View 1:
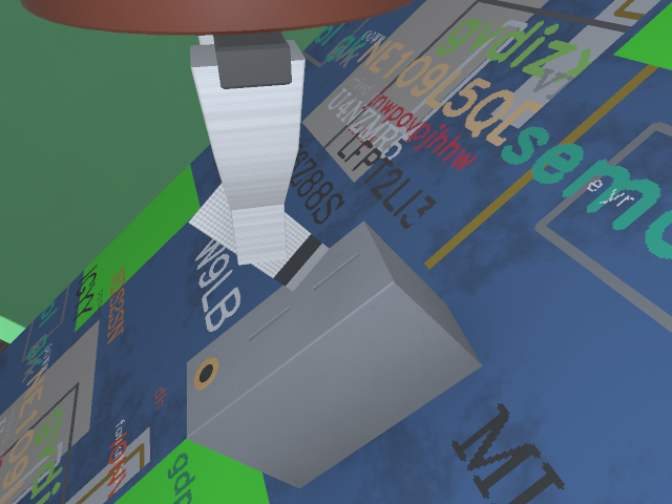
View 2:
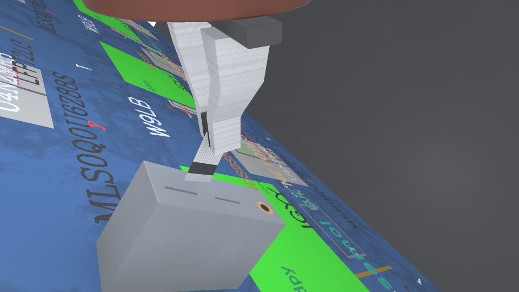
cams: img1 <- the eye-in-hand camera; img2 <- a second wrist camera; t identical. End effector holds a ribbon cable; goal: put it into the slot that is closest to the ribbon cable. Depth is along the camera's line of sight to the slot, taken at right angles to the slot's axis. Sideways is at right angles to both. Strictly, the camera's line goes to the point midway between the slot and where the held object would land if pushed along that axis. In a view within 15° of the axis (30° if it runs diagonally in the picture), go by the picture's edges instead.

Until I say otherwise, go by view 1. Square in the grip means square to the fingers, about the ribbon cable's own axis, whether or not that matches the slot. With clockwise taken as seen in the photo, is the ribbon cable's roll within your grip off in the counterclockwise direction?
Yes
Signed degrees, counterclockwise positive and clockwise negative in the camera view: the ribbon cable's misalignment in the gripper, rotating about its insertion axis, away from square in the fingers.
17°
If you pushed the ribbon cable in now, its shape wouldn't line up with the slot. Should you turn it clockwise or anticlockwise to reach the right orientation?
Turn it clockwise.
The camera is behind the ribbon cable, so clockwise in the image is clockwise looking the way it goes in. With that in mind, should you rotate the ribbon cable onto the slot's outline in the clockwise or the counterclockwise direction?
Rotate it in the clockwise direction.
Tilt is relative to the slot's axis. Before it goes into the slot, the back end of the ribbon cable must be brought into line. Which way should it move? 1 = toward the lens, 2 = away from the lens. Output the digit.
2
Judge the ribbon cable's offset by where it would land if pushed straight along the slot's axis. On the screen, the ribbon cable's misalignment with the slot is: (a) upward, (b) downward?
(b) downward
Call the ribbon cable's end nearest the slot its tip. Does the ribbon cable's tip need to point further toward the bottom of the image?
Yes
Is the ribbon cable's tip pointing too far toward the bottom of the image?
No
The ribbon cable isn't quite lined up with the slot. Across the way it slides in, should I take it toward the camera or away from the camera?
toward
